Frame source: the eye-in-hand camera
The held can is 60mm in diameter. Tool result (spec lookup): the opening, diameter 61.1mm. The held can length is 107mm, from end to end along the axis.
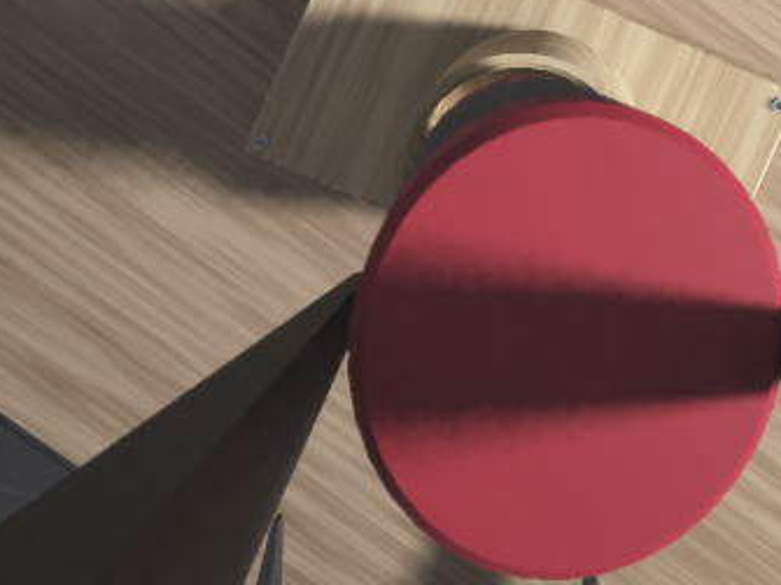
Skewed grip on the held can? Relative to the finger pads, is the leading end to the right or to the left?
Left
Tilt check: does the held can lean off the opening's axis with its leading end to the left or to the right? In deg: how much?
6° left
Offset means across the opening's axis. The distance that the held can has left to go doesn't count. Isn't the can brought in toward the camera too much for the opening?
Yes
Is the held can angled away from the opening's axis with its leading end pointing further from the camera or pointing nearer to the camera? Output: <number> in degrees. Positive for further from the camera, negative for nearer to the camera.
14
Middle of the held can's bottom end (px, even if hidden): (527, 194)
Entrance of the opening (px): (519, 177)
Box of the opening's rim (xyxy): [410, 69, 628, 285]
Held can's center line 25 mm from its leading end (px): (534, 212)
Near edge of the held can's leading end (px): (555, 86)
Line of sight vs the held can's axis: 10°
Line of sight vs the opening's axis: 21°
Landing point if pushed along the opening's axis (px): (533, 169)
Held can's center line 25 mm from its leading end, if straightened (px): (515, 236)
